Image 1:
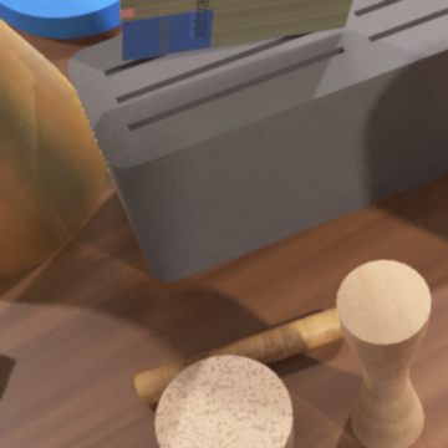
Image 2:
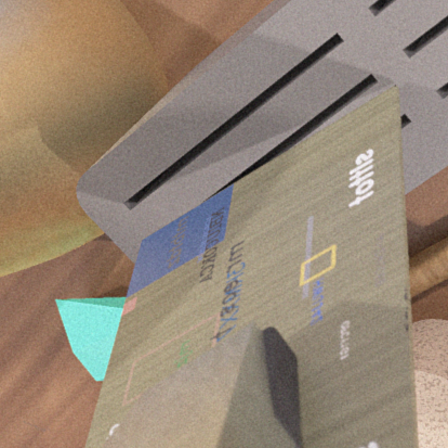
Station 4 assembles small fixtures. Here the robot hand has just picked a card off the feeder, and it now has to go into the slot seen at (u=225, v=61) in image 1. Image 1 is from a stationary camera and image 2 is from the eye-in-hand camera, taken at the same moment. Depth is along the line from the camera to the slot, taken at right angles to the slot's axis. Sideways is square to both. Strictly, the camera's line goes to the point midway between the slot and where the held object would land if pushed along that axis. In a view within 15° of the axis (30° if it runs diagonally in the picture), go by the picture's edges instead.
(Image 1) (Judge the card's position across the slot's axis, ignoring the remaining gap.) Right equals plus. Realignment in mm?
-4 mm
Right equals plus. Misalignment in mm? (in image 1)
4 mm
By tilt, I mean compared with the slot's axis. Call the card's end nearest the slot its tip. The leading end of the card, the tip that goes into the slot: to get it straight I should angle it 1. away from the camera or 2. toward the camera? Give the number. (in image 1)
2
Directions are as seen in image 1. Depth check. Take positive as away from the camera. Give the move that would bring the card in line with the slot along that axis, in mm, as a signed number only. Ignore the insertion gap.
-1
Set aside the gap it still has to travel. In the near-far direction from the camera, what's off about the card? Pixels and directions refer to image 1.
It's too far from the camera.
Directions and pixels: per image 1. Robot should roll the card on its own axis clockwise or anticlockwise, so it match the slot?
anticlockwise
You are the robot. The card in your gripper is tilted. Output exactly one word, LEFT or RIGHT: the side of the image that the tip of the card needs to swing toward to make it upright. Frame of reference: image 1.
RIGHT
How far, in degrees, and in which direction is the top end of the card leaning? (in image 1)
9° to the right
